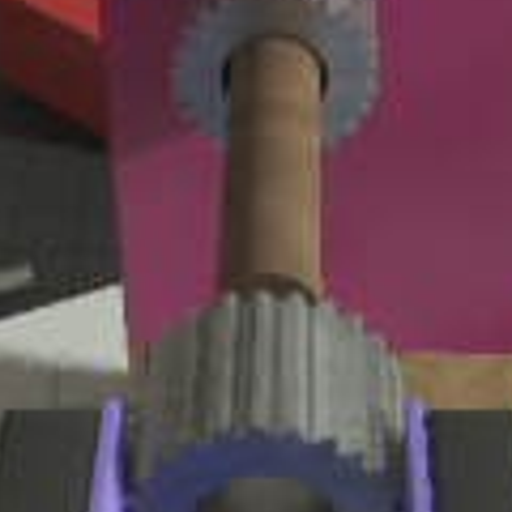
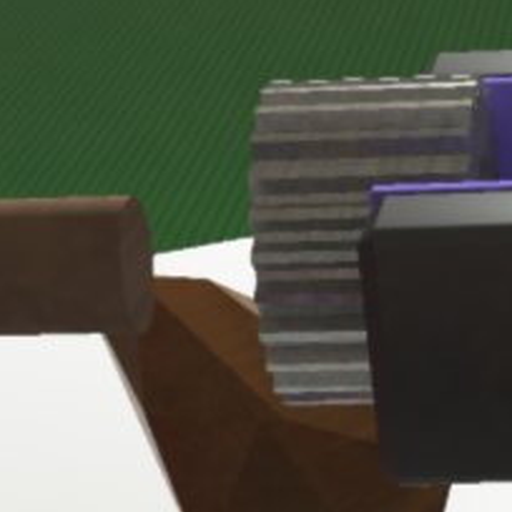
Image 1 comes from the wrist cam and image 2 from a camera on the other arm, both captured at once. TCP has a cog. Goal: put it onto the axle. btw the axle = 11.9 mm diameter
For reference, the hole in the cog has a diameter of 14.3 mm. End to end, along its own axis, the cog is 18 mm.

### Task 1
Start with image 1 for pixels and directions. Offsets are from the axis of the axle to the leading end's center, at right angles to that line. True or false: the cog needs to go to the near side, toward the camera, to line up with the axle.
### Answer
False

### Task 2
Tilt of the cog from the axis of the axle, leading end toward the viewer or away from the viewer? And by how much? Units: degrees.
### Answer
0°
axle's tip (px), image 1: (267, 313)
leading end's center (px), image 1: (268, 390)
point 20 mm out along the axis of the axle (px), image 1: (263, 447)
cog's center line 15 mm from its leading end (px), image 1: (265, 500)
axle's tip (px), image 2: (138, 264)
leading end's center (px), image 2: (281, 246)
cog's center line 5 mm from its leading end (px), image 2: (337, 244)
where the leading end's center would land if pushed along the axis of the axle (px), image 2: (136, 250)
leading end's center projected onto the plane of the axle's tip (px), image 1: (271, 306)
